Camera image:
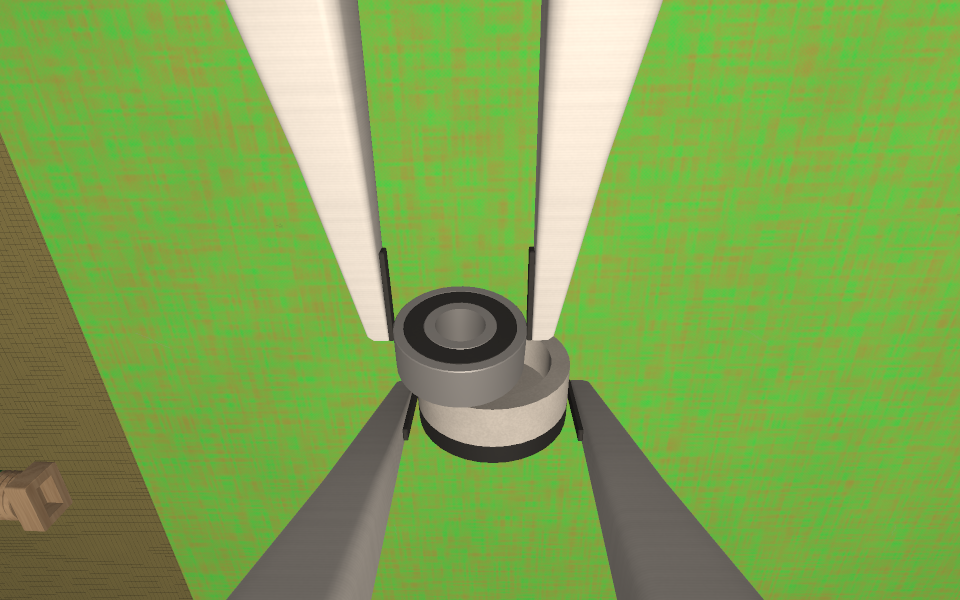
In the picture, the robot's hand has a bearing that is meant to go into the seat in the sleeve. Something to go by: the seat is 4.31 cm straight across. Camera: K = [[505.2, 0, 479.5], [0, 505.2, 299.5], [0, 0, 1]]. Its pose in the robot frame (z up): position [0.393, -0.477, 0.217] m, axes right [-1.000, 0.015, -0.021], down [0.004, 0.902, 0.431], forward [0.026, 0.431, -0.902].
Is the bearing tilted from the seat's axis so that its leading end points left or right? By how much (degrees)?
2 degrees left

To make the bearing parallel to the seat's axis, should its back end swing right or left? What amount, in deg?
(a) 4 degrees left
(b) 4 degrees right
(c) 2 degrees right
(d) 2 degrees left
d

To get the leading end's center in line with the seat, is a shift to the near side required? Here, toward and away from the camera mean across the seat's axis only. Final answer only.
no

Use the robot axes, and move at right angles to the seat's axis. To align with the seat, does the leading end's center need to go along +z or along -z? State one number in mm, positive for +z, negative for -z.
-13.3

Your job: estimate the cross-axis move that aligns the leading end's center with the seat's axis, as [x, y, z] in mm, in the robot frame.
[-10.5, -0.8, -13.3]

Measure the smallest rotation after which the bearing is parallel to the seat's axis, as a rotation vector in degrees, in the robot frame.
[8, 0, 2]

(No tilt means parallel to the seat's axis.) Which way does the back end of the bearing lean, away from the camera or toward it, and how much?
Toward the camera, 8 degrees.

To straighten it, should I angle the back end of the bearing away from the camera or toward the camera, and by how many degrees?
Away from the camera, 8 degrees

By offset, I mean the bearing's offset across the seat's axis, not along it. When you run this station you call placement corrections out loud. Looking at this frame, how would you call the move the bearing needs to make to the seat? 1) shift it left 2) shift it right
2

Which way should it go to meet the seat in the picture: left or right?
Right

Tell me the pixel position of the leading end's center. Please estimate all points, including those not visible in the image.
(460, 358)

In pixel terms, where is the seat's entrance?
(492, 358)

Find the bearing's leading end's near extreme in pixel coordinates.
(459, 407)

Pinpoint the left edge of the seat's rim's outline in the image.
(433, 359)

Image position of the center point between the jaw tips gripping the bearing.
(460, 337)

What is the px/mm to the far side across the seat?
1.6

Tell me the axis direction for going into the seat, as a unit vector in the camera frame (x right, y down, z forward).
[0.02, 0.88, 0.48]

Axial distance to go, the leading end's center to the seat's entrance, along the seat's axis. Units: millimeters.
9.2 mm

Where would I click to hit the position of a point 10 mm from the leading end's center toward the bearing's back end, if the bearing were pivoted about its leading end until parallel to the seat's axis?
(459, 333)

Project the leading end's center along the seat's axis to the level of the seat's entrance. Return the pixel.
(461, 380)

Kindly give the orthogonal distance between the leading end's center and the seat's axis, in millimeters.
17.0
